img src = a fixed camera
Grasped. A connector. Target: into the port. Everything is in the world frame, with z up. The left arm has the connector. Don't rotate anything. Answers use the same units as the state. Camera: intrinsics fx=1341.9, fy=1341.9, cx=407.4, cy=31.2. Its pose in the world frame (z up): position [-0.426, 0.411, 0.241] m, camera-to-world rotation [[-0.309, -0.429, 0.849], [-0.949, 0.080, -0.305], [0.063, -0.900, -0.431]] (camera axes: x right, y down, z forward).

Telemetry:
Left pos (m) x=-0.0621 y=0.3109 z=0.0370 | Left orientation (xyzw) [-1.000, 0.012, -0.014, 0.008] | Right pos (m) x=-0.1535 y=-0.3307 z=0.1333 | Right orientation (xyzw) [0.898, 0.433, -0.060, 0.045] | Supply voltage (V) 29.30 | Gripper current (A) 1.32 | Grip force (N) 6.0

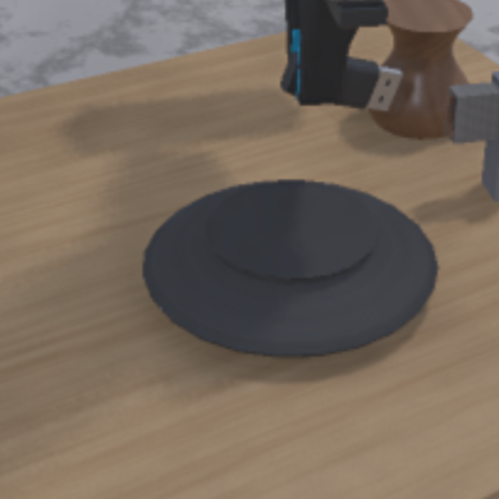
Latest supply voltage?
29.30 V
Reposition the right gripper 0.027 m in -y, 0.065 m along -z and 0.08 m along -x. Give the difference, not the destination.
x=-0.0800 y=-0.0270 z=-0.0650
